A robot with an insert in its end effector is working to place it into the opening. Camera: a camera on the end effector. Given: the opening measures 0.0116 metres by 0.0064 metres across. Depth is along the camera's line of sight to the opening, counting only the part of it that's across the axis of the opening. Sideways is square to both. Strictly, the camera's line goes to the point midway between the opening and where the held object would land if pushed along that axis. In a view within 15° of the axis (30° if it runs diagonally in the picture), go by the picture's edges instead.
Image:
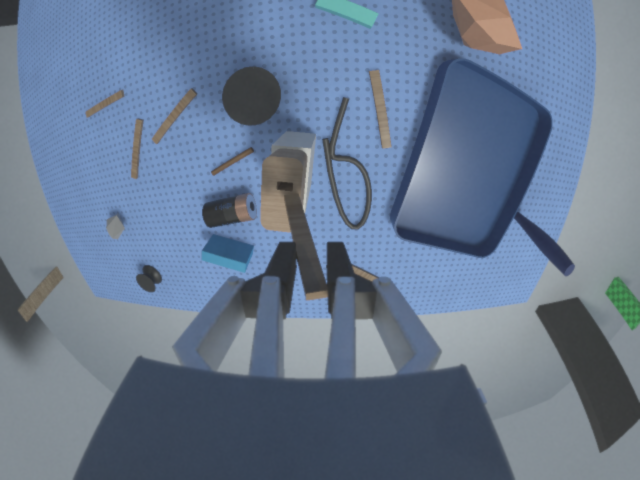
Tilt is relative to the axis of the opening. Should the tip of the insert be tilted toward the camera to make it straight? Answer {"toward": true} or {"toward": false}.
{"toward": false}
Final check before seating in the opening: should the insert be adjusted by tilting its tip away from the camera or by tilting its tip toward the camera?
It should be adjusted by tilting its tip 4° away from the camera.
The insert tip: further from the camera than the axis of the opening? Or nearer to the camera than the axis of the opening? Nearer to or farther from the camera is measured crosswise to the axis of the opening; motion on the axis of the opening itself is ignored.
further
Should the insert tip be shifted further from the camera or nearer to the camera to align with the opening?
nearer
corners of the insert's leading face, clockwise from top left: (283, 194), (298, 193), (298, 199), (284, 201)
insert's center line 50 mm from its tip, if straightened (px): (278, 228)
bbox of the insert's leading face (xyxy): [283, 193, 298, 201]
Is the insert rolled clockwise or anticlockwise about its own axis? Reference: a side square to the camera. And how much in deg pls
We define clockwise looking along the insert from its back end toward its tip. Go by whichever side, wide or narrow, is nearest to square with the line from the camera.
clockwise, 10 degrees
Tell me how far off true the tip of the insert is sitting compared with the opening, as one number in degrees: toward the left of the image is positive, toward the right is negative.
19°
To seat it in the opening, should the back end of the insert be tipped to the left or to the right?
left
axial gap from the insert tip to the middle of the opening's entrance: 3.2 mm
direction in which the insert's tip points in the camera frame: [-0.22, -0.64, 0.74]
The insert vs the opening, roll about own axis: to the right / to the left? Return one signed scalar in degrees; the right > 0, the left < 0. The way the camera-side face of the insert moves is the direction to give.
-6
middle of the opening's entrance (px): (284, 186)
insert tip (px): (291, 197)
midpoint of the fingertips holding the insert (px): (311, 255)
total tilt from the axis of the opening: 19 degrees
